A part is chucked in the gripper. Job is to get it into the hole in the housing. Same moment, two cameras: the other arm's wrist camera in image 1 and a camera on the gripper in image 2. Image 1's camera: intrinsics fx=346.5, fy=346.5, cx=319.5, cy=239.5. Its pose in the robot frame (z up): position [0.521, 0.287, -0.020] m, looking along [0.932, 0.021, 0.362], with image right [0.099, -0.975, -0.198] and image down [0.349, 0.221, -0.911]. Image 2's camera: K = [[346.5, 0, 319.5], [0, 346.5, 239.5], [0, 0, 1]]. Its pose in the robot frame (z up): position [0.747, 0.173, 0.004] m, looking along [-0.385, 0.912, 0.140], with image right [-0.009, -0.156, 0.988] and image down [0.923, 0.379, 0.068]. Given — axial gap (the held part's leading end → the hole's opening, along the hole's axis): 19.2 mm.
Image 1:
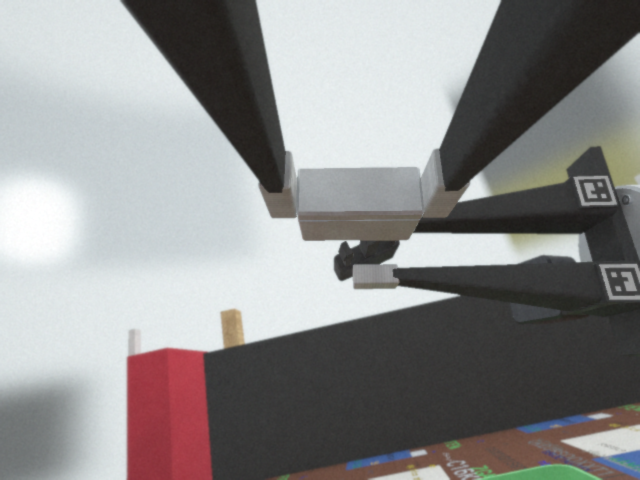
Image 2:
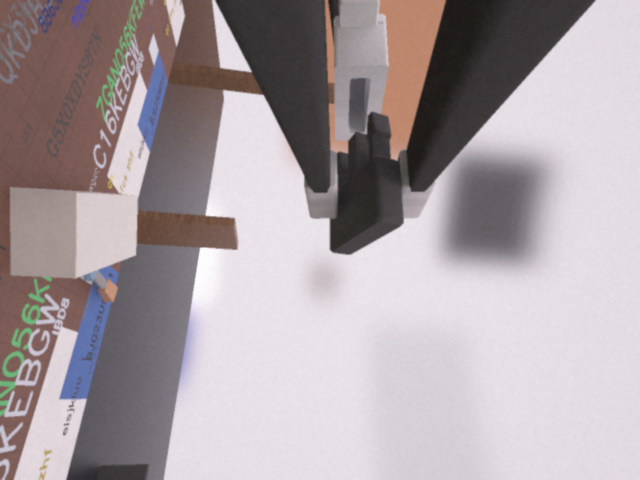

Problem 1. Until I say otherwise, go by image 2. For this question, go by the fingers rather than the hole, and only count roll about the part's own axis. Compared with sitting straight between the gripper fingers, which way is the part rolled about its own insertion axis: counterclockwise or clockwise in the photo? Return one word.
clockwise

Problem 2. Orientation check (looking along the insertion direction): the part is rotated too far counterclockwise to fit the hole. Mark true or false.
False

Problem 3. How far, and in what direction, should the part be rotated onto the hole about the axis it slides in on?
25 degrees counterclockwise

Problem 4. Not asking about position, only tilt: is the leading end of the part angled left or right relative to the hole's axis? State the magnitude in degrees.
0°

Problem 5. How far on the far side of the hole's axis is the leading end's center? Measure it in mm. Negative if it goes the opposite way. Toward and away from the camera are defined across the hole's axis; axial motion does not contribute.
-8.0

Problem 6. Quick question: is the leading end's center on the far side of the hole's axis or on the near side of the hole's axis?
Near side

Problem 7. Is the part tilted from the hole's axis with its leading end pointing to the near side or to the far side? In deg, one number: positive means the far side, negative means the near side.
0
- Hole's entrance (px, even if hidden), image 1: (355, 219)
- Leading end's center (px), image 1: (370, 237)
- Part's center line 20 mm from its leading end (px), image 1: (366, 251)
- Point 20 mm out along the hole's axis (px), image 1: (352, 237)
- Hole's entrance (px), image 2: (358, 108)
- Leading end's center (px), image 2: (359, 137)
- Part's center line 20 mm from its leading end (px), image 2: (361, 188)
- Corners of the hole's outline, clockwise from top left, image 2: (350, 78), (370, 77), (364, 132), (347, 132)
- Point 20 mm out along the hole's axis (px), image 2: (359, 152)
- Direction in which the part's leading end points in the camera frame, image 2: [0.02, -0.94, 0.33]
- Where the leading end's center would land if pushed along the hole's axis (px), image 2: (358, 93)
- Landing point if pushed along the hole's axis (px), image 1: (375, 219)
